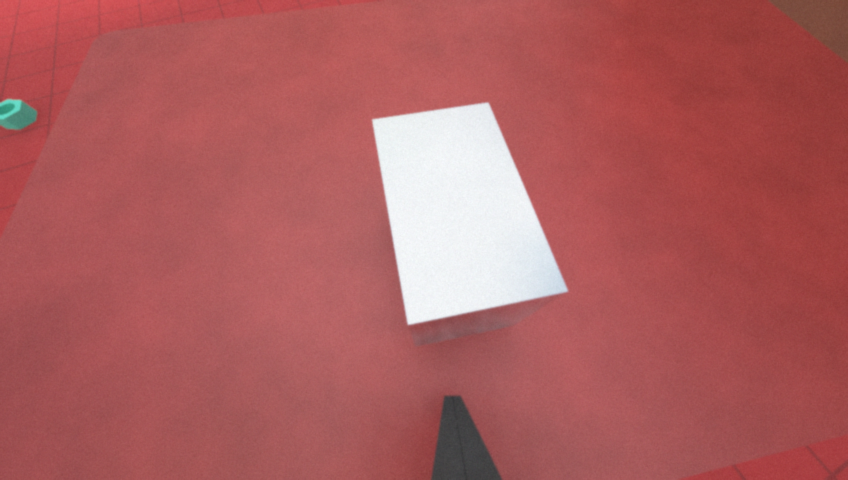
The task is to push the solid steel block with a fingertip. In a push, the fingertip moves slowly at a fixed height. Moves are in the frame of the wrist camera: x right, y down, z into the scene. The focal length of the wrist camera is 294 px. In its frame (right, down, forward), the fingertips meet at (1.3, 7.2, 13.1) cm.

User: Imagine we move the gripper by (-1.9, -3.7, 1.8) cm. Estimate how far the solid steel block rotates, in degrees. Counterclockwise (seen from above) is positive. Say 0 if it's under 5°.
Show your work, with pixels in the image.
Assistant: The push goes from (452, 401) to (410, 309).
In the image, it goes mostly up.
The center of mass is at (449, 232). Projected to the push's height, it's at (446, 250).
The push's line passes left of the center of mass.
Pushing up, left of the center of mass, turns it clockwise.
Answer: -14
